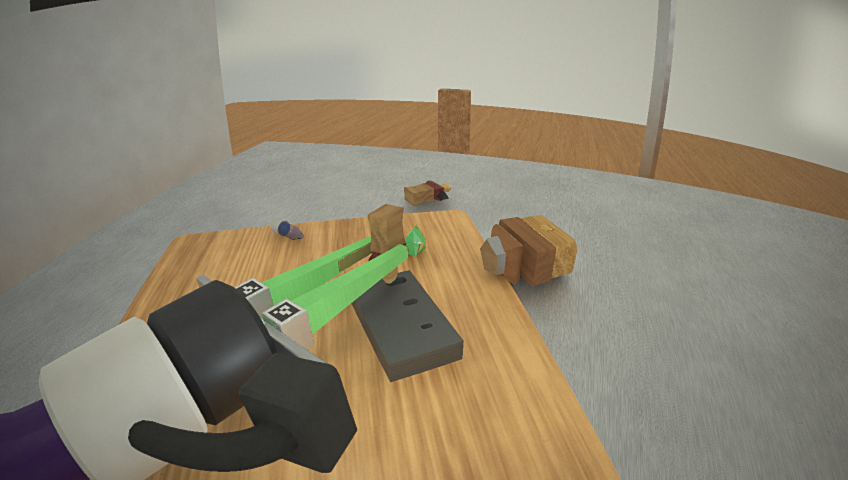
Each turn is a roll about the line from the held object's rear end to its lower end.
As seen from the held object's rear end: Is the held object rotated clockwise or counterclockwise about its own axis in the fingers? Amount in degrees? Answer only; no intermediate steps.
8° counterclockwise
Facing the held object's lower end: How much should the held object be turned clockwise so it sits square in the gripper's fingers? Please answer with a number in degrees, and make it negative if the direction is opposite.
-8
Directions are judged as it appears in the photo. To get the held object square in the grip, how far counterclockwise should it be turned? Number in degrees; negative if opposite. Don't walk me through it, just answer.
-8
